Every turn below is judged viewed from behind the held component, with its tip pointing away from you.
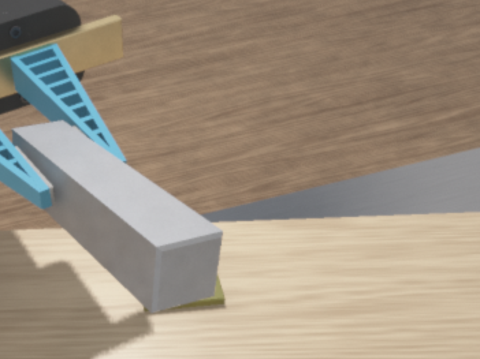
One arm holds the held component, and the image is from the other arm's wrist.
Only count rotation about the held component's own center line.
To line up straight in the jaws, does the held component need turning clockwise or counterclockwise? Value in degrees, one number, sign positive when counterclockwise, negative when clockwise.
-10
